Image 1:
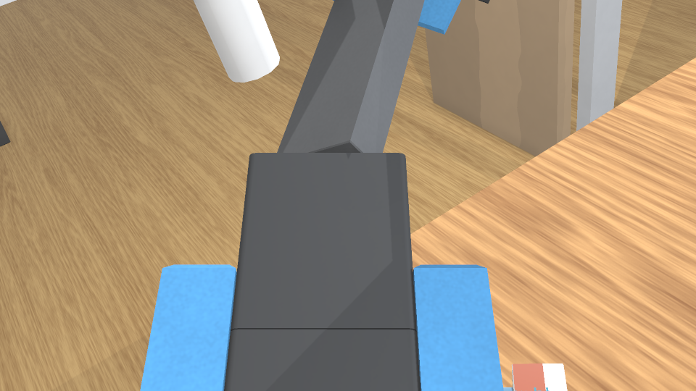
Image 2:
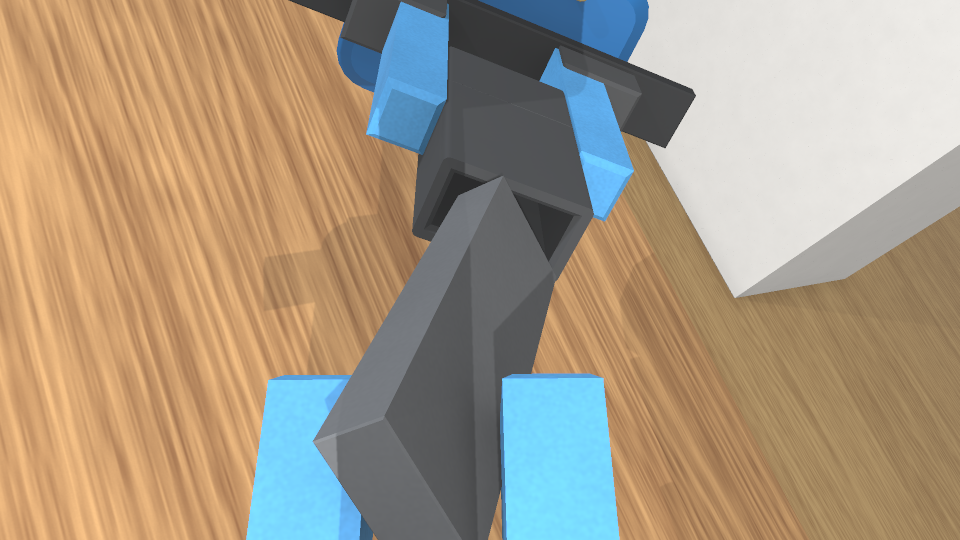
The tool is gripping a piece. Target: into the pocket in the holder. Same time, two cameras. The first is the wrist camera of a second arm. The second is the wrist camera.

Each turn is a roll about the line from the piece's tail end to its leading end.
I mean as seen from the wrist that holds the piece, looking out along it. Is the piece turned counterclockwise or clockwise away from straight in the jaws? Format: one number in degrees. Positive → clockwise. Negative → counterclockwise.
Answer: -28.1

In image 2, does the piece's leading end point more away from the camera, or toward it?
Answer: away

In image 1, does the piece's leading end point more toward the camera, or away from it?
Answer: toward
